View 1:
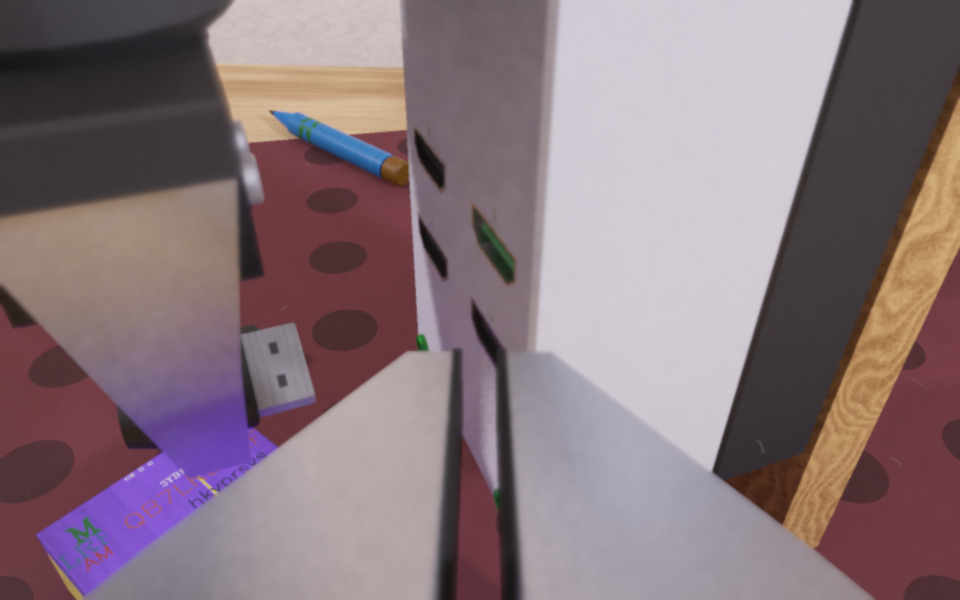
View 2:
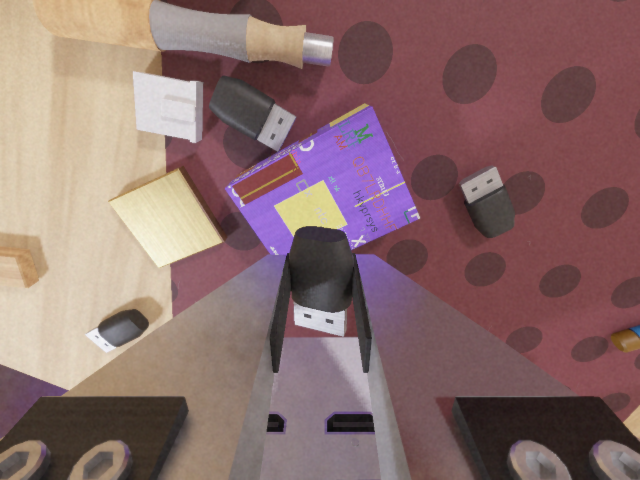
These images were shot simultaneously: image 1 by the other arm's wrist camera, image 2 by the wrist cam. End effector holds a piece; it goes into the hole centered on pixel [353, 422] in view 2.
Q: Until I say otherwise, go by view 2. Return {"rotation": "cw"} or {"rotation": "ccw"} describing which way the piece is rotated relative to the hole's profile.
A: {"rotation": "cw"}

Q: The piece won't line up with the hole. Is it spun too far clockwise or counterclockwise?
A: It's spun 19.8° too far clockwise.

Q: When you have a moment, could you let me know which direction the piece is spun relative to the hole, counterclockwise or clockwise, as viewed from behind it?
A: Clockwise

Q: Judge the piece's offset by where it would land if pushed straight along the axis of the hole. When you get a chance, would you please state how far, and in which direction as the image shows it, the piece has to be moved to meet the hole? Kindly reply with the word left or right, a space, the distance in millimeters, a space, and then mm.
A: right 9.6 mm

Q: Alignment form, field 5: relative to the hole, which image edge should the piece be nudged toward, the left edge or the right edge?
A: Right edge

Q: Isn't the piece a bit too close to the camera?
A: No

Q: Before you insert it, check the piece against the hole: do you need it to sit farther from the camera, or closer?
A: Closer

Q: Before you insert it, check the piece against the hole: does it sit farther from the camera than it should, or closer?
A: Farther
